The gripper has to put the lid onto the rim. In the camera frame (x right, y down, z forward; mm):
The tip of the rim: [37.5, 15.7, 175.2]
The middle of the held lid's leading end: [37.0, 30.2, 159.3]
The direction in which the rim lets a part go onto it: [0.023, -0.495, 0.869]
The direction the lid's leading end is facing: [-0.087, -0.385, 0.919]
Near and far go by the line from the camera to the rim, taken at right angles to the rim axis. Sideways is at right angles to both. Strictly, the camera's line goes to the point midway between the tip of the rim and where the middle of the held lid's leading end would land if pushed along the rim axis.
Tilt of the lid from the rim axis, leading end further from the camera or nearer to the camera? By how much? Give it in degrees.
Further, 4.6°
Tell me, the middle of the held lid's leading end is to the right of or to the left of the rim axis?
Left
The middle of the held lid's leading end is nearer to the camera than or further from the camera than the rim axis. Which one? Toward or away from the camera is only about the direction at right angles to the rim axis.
Further
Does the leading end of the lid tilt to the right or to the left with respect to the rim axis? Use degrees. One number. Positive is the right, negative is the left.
-8.1
